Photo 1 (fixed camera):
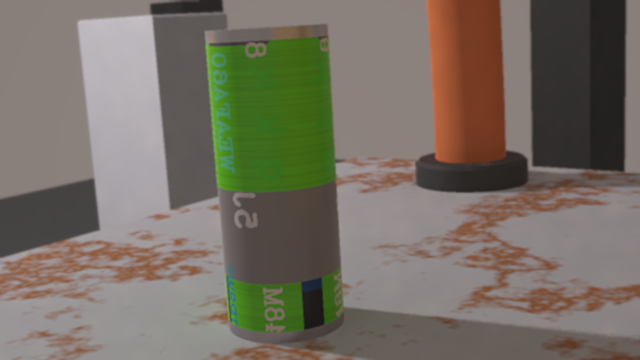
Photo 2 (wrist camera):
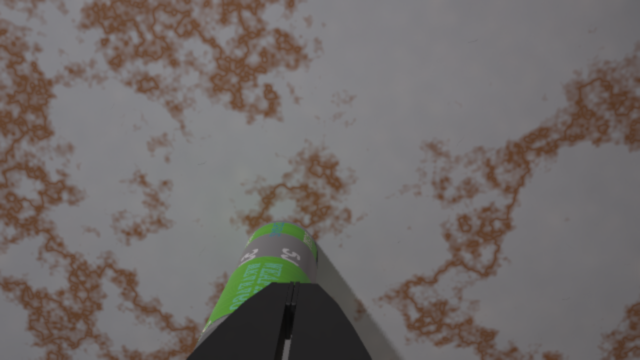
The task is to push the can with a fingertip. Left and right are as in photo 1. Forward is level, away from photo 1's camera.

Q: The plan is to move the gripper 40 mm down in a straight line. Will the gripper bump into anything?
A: No
